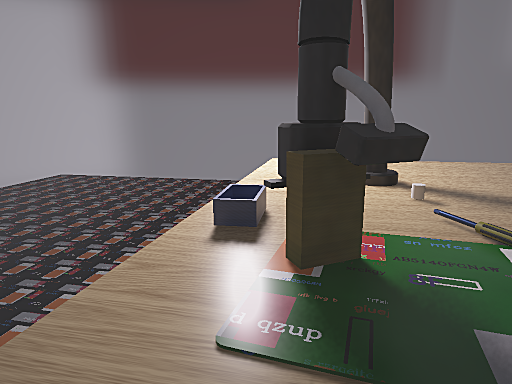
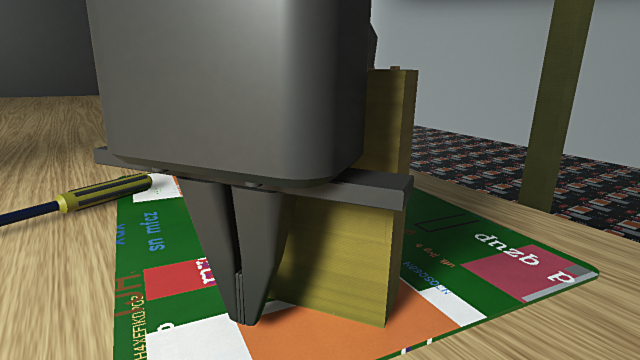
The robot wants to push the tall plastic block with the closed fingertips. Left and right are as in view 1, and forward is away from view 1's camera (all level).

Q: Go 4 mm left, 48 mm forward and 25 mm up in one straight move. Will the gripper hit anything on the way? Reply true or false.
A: false
